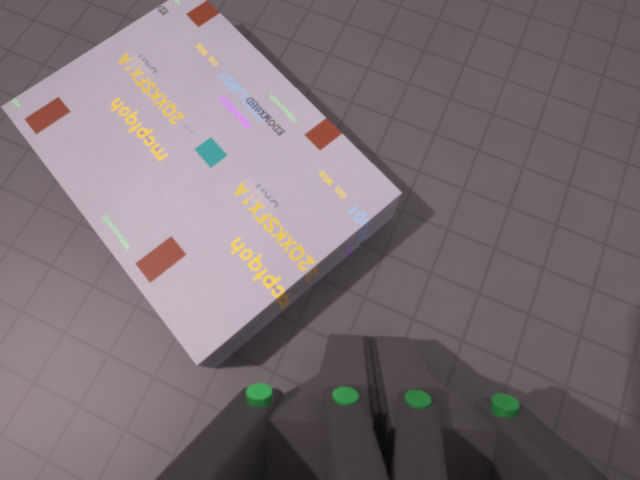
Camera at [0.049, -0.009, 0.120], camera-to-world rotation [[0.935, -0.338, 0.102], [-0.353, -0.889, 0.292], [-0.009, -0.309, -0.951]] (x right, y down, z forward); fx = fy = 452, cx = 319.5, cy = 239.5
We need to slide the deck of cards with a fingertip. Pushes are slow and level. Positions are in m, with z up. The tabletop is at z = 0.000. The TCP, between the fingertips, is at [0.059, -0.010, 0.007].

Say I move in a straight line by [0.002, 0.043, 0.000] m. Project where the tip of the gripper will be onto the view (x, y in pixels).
[310, 218]

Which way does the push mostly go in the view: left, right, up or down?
up

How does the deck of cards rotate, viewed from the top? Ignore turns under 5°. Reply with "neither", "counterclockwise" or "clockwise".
counterclockwise
